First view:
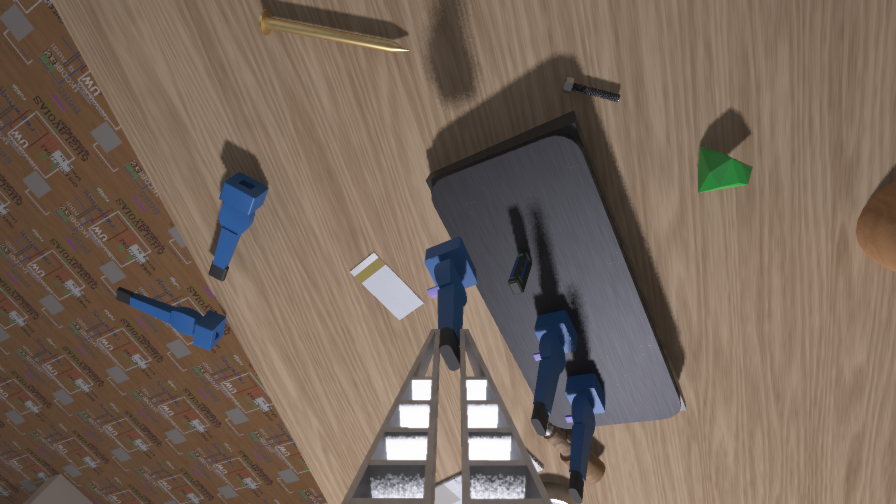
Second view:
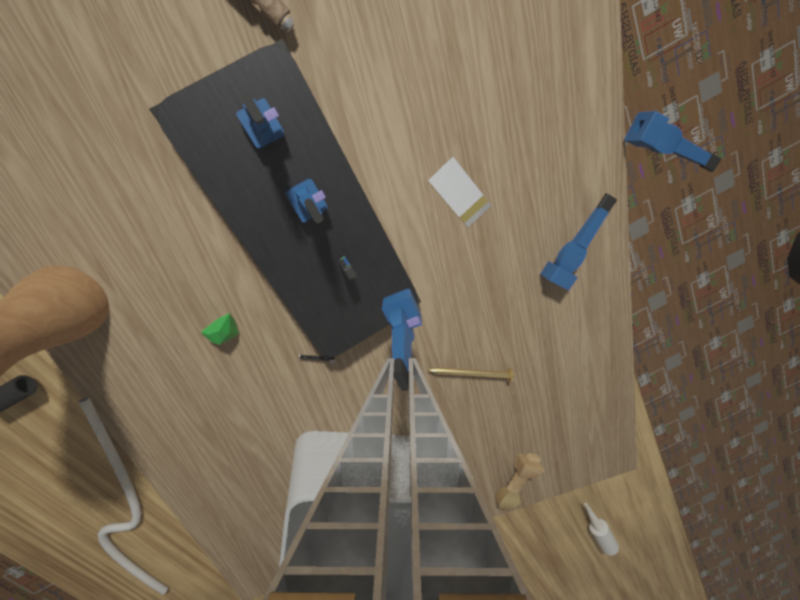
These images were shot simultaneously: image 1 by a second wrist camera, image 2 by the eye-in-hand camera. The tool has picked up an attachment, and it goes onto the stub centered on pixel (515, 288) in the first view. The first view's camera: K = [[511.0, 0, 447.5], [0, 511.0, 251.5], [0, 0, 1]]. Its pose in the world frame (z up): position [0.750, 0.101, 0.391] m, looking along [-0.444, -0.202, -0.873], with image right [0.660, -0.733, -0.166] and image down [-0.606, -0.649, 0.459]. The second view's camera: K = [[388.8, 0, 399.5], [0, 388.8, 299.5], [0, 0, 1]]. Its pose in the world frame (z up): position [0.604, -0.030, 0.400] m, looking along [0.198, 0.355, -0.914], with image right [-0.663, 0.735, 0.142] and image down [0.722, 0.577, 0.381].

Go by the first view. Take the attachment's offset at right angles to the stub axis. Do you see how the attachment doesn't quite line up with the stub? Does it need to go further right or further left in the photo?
It needs to go further right.
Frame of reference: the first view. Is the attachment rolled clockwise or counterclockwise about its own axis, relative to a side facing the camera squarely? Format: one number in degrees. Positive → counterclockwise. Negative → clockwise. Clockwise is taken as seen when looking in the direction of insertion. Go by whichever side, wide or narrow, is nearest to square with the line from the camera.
24.1
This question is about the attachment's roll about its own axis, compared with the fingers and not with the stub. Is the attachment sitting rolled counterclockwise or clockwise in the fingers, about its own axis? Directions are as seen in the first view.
counterclockwise
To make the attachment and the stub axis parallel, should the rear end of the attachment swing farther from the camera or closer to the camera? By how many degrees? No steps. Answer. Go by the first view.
farther, 11.3°
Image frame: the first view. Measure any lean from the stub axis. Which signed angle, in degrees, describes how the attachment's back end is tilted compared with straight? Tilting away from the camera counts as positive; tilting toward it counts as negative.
-11.3°
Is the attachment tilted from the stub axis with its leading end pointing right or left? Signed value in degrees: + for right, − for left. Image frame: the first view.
-13.5
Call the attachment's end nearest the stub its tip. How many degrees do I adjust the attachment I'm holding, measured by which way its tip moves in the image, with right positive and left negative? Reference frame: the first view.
13.5°
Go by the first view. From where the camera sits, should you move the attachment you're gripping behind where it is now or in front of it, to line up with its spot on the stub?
Behind
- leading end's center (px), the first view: (451, 260)
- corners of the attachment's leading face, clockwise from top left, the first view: (424, 249), (460, 235), (476, 271), (442, 284)
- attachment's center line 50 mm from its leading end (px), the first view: (450, 323)
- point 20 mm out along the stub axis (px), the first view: (506, 314)
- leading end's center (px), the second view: (402, 306)
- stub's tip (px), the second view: (350, 273)
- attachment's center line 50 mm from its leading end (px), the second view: (401, 355)
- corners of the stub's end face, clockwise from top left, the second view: (343, 270), (351, 266), (357, 276), (349, 280)
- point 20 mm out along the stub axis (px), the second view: (356, 282)
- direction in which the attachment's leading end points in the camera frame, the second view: [0.01, -0.43, 0.90]
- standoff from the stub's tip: 13.2 mm
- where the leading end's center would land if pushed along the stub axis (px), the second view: (396, 299)
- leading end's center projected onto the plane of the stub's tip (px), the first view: (459, 245)
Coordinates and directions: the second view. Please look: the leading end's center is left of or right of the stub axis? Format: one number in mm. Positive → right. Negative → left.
27.0
